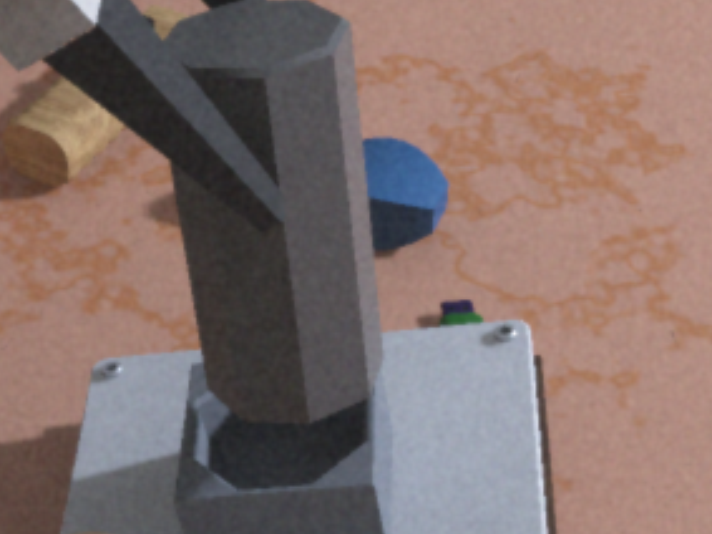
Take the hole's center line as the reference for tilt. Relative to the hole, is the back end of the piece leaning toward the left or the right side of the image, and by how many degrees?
Toward the right side, 4.6 degrees
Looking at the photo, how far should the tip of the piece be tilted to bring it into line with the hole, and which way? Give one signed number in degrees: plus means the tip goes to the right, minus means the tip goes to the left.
4.6°
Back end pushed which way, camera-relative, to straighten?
Toward the camera.
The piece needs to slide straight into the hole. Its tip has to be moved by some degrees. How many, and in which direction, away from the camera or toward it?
9.5 degrees, away from the camera.
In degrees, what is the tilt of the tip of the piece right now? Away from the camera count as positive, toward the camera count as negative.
-9.5°
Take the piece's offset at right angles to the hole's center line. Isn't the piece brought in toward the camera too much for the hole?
Yes
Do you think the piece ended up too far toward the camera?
Yes
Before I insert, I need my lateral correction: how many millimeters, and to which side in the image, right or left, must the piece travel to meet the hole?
5.4 mm, left
